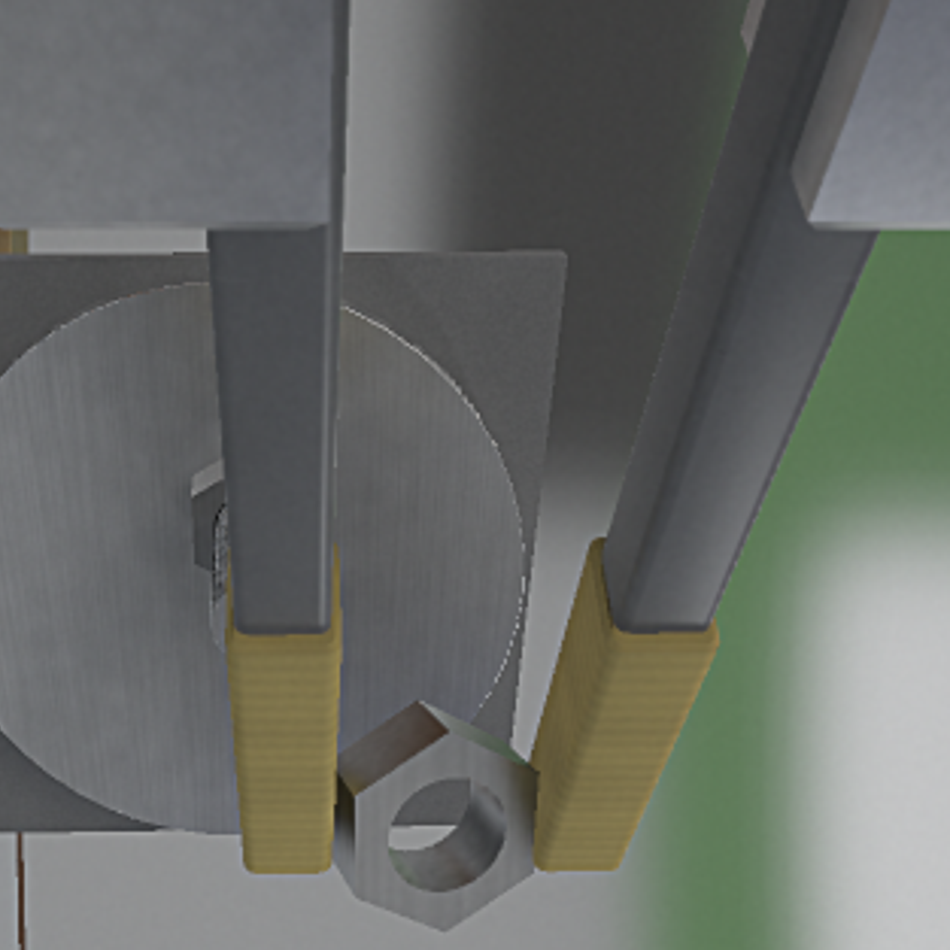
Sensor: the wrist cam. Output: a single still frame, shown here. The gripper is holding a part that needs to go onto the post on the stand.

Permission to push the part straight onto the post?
No. Swing the part's tail end 13 degrees left and 10 degrees to the far side, pivoting on its leading end. Shift the part 18 mm left and 1 mm to the far side. Then slide it straight on.
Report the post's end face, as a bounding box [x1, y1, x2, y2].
[209, 587, 292, 662]
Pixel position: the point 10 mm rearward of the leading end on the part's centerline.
(447, 835)
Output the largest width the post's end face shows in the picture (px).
83 px
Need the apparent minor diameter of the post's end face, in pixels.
75 px
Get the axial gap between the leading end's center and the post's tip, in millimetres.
47 mm
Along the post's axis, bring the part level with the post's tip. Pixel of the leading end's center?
(381, 606)
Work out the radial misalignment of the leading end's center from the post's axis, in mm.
18 mm
